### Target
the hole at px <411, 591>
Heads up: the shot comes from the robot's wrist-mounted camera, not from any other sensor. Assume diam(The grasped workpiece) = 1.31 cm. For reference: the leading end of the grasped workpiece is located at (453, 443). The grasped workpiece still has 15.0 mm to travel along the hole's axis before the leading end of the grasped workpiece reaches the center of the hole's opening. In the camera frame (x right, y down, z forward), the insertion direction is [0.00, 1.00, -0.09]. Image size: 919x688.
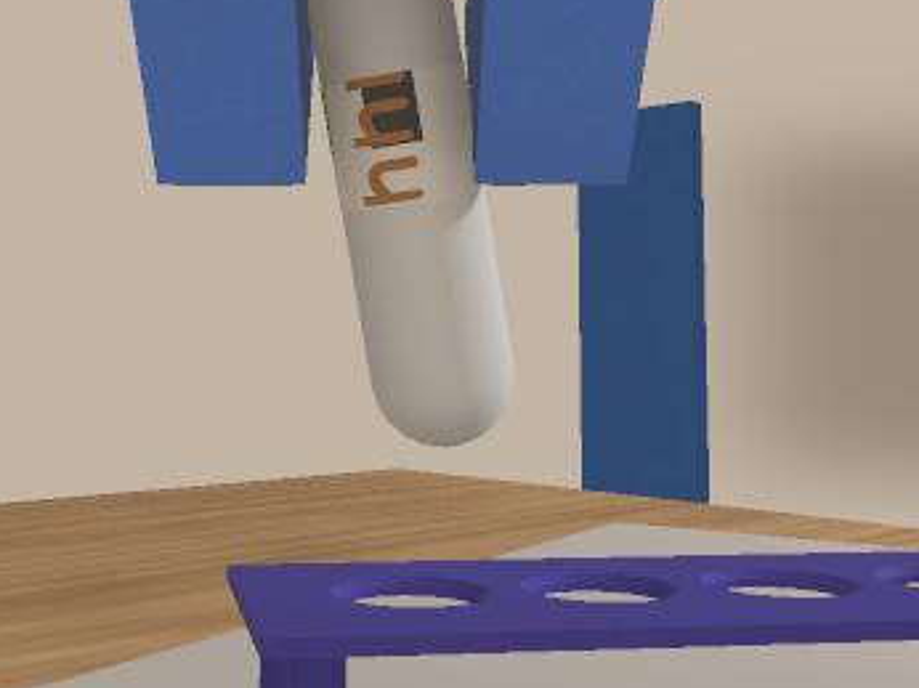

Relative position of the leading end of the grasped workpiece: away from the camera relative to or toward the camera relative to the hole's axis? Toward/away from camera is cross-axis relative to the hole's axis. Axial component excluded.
Toward

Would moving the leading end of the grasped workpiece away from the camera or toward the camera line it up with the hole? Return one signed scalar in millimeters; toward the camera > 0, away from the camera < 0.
-9

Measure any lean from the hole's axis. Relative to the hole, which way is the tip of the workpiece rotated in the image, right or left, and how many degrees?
Right, 9 degrees

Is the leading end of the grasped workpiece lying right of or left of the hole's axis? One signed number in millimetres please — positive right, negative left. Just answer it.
4

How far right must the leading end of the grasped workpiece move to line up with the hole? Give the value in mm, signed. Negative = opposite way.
-4

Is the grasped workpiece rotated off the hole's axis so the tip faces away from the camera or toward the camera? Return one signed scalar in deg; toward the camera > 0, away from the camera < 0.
-8

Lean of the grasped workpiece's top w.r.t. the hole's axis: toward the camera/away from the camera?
Toward
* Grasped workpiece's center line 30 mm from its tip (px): (399, 120)
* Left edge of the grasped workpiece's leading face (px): (439, 445)
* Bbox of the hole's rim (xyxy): [340, 578, 481, 605]
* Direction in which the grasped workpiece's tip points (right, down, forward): [0.17, 0.98, 0.04]
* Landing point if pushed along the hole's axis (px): (454, 610)
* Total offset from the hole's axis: 10 mm
